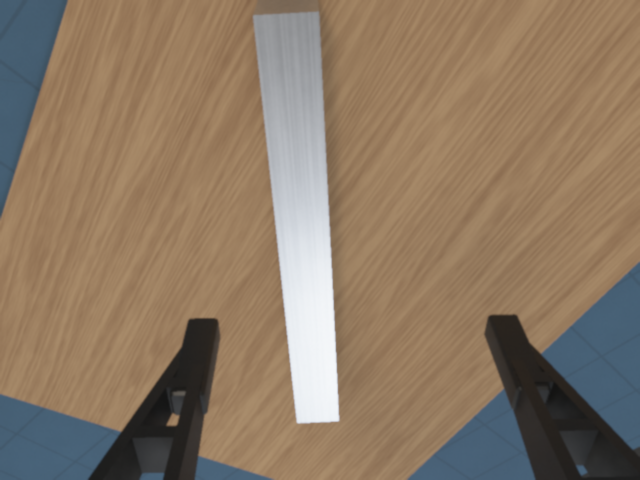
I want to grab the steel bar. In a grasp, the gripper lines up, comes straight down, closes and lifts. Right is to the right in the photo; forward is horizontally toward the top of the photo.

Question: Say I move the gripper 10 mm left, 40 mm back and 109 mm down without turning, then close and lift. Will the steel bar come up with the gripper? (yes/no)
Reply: yes

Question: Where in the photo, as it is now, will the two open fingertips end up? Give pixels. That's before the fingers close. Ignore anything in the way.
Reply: [235, 223] and [380, 222]

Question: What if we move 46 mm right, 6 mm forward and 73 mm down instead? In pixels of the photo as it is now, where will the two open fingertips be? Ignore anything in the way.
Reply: [384, 163] and [569, 161]
